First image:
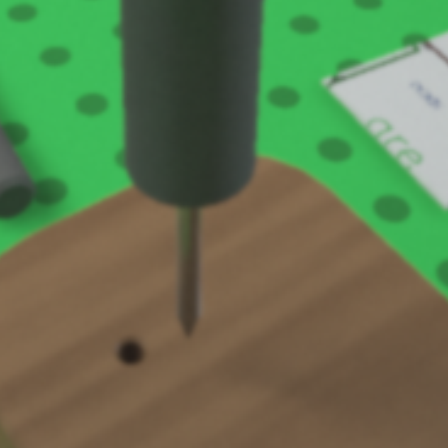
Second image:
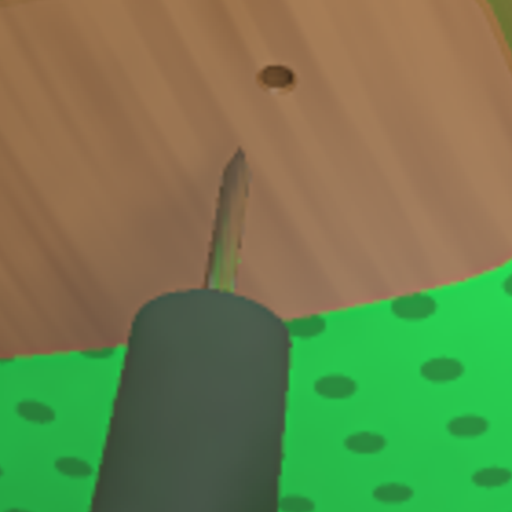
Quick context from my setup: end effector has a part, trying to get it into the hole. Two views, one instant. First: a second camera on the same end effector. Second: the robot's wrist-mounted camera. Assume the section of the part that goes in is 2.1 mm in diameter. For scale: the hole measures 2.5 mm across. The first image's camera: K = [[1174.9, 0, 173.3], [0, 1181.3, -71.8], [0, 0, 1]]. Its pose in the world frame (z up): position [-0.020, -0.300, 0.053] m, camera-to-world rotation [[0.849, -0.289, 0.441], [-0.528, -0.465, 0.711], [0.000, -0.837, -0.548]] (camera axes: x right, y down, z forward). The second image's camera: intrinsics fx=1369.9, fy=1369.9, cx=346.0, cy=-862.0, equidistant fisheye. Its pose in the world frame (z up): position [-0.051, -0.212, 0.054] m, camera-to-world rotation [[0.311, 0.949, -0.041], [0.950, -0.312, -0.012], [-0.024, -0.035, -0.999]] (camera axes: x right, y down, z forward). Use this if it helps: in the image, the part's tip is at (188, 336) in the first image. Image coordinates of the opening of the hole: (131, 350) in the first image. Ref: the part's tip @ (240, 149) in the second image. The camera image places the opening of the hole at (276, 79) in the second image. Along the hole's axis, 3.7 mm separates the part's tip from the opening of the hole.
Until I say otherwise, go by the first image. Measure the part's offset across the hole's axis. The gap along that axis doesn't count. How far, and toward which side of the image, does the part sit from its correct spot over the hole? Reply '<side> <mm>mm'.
right 5.1mm
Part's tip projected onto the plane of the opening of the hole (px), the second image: (244, 121)
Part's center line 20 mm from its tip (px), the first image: (190, 169)

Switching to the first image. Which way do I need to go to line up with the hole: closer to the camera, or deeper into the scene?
Deeper into the scene.

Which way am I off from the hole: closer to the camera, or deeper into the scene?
Closer to the camera.
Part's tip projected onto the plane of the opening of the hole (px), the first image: (188, 364)
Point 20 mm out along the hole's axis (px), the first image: (126, 190)
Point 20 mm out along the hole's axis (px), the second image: (255, 247)

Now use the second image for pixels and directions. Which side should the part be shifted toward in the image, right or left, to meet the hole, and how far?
Right, 2.0 mm

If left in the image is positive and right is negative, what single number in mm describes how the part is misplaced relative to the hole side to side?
+2.0 mm
